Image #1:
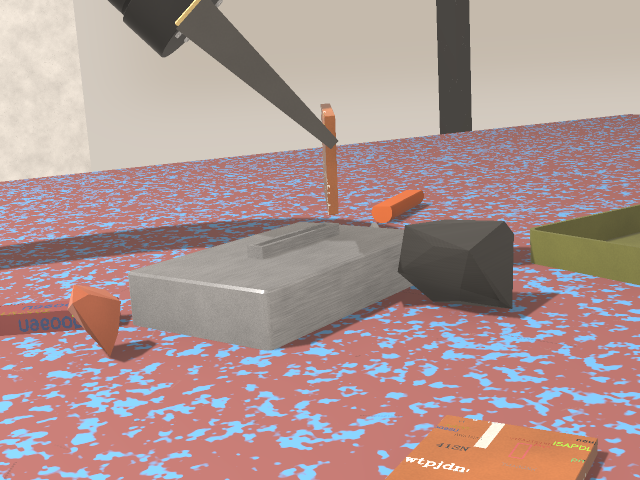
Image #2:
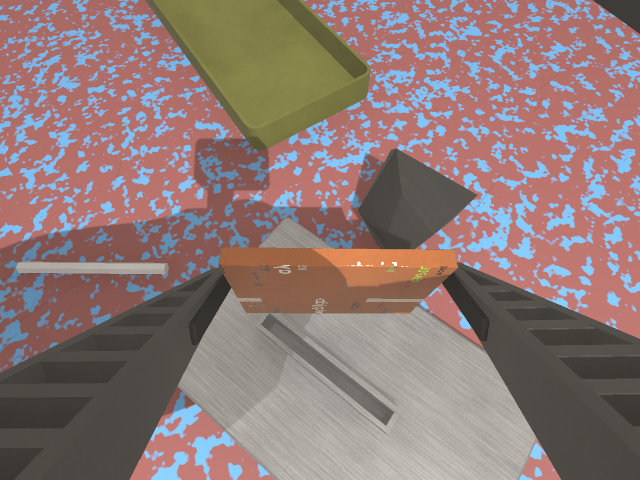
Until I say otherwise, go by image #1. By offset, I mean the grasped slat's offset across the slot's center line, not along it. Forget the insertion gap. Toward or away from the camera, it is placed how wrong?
Too much toward the camera
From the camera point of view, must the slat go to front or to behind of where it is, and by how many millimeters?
To behind, 1.8 mm
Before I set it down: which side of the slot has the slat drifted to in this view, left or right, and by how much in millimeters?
Right, 20.8 millimeters
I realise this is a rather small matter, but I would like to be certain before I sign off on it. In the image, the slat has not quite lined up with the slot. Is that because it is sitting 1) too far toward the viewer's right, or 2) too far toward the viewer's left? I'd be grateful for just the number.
1
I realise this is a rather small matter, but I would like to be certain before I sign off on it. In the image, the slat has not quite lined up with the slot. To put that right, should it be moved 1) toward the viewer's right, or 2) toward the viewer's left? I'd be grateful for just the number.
2
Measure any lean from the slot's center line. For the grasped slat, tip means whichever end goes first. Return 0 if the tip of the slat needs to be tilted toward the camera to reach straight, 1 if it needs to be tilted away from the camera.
0
